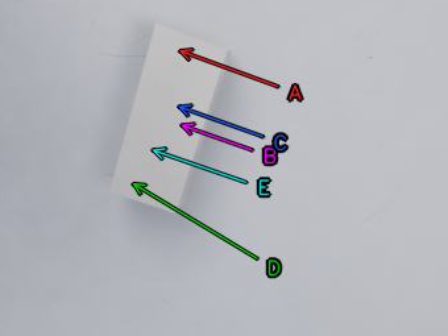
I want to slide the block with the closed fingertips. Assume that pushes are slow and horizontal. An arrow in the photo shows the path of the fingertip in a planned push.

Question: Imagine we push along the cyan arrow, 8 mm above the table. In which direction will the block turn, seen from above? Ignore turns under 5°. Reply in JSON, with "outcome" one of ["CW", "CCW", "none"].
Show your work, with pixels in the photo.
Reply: The push goes from [246, 182] to [153, 150].
In the photo, it goes mostly left.
The center of mass is at [171, 120].
The push's line passes below the center of mass.
Pushing left, below the center of mass, turns it clockwise.
Answer: {"outcome": "CW"}
